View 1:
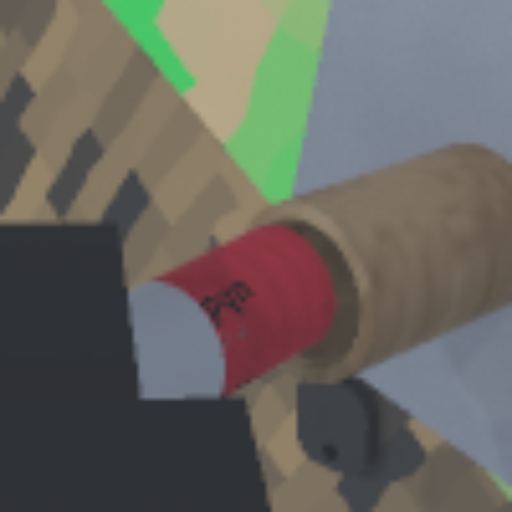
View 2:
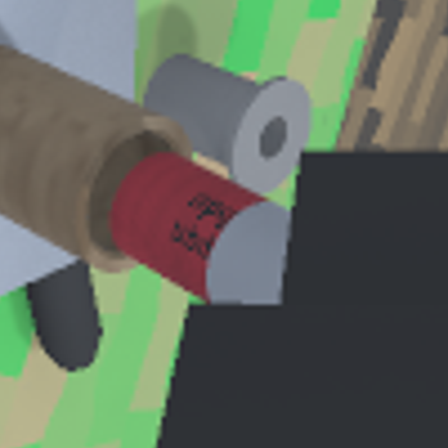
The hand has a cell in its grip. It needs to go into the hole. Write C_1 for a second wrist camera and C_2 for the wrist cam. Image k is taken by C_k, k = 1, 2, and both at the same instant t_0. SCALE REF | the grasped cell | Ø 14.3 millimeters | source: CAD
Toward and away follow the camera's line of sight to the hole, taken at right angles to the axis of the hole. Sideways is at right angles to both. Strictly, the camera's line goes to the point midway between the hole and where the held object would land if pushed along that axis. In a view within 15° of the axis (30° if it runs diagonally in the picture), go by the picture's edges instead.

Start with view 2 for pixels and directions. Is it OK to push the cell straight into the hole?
No. Swing the cell's tail end 7° away from the camera, pivoting on its leading end. Move the cell 0.15 cm toward the camera. Then guide it straight in.
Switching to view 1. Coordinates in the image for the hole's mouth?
(302, 294)
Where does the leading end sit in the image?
(285, 285)
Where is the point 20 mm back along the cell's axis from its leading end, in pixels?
(160, 353)
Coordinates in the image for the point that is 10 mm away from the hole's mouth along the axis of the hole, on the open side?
(236, 319)
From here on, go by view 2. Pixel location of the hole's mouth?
(136, 195)
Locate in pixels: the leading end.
(153, 204)
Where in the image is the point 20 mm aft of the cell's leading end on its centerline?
(263, 264)
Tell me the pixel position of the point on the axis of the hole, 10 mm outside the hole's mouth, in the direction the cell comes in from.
(195, 224)
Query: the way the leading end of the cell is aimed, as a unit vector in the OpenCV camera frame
[-0.75, -0.25, 0.62]
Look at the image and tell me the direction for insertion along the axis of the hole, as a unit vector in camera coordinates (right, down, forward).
[-0.81, -0.27, 0.52]
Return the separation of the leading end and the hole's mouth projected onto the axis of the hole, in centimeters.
0.18 cm
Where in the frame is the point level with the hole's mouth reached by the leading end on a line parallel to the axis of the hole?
(142, 199)
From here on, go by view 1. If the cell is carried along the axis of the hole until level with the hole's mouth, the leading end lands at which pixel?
(297, 281)
